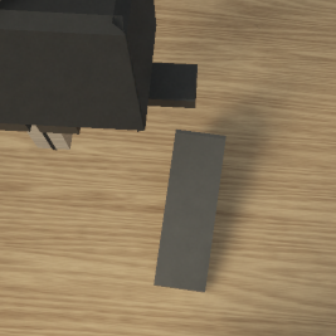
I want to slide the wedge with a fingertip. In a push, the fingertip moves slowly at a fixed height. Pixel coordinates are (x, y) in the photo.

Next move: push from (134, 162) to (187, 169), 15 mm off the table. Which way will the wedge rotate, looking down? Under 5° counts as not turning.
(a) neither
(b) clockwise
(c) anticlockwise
b
